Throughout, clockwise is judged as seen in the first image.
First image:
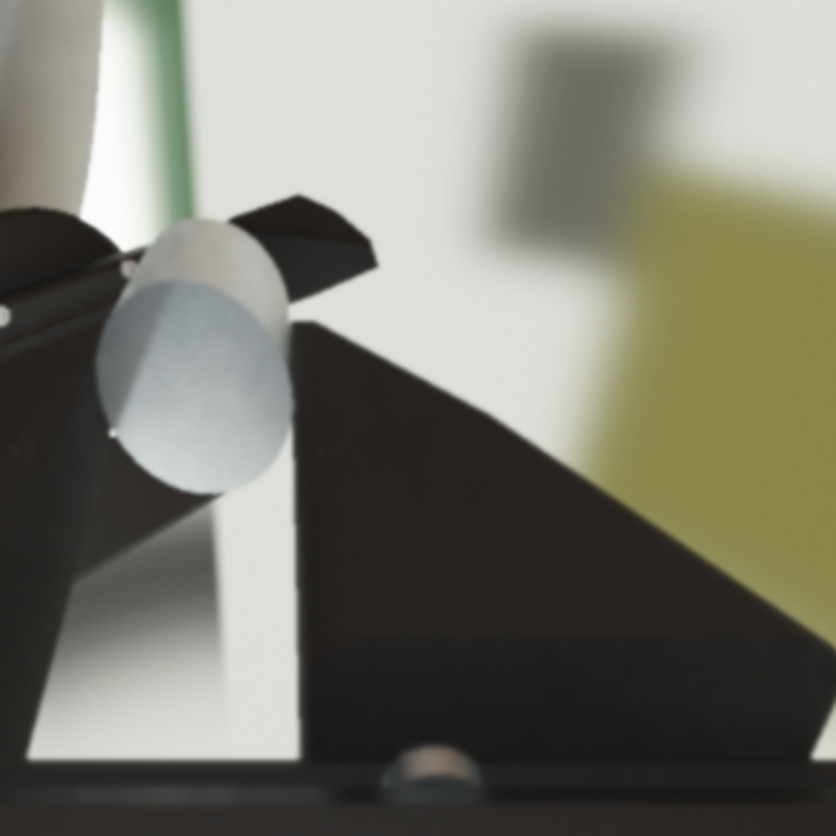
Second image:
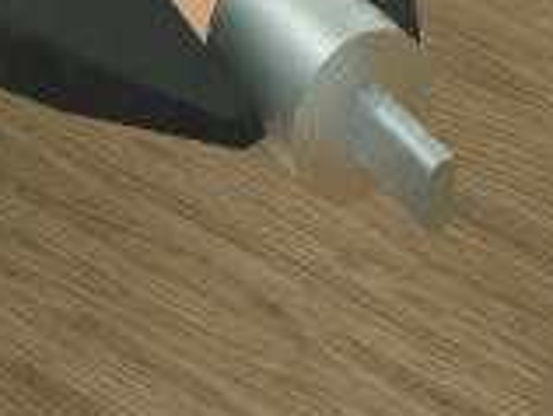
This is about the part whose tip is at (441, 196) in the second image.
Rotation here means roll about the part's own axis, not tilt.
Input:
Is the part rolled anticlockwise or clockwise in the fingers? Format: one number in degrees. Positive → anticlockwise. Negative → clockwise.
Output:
16

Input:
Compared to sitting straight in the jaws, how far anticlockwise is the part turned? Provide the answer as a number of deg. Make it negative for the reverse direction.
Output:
16

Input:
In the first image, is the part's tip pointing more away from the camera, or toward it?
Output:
Away
